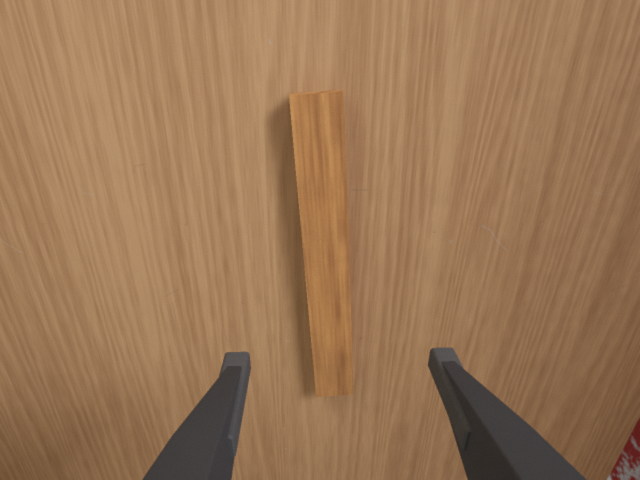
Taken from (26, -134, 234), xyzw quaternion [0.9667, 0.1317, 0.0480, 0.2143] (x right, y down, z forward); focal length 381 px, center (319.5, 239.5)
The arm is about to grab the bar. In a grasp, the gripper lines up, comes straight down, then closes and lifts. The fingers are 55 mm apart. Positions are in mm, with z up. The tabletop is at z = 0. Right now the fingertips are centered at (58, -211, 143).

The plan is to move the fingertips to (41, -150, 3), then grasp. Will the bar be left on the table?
No
